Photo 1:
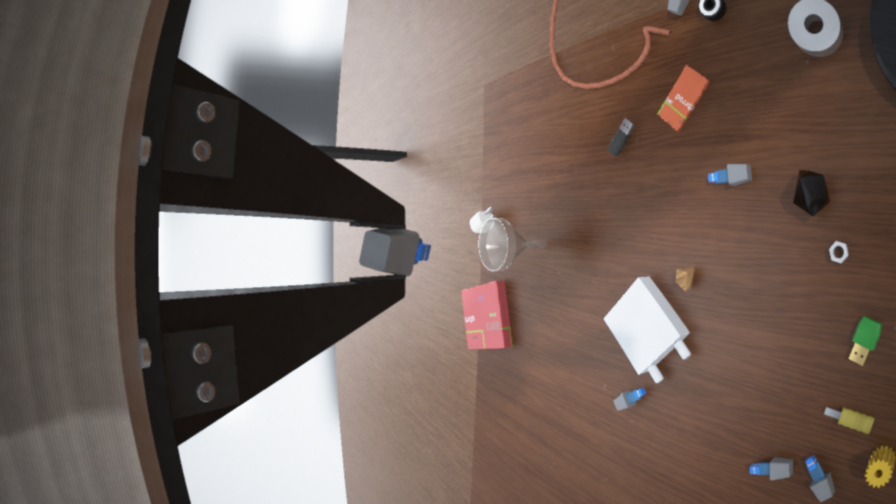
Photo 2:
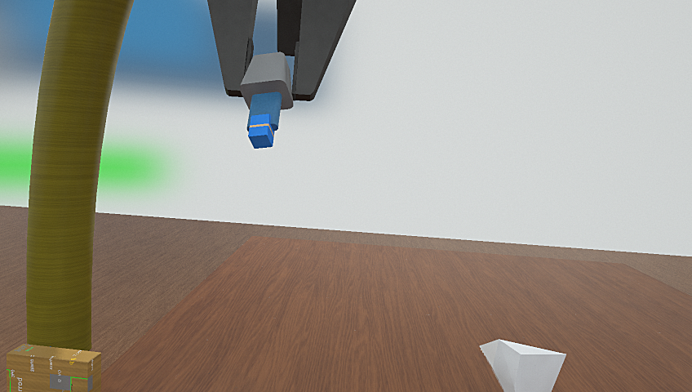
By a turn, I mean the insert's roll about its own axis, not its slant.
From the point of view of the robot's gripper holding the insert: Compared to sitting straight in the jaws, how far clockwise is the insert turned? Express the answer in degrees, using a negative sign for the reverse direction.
14
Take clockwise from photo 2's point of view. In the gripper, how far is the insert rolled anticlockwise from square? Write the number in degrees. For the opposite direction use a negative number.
14
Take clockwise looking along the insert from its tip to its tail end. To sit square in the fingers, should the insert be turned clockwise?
yes
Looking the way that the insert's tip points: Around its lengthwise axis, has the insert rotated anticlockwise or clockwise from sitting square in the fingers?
clockwise
